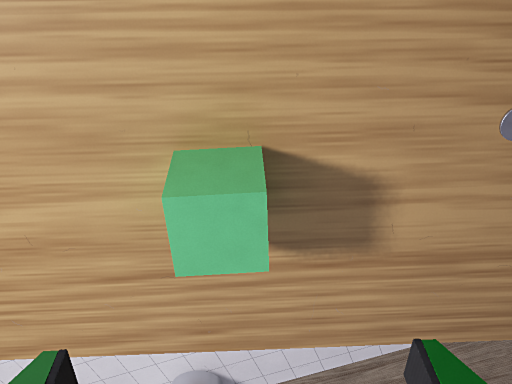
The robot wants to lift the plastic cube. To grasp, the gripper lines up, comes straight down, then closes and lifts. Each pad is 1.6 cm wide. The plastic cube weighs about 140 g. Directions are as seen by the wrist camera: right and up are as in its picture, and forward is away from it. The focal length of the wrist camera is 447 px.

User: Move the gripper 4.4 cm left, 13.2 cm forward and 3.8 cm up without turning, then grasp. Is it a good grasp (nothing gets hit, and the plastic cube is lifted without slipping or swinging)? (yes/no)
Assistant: no

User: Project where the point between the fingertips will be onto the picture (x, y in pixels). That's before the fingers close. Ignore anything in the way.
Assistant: (173, 211)

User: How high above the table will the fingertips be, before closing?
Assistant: 2.8 cm
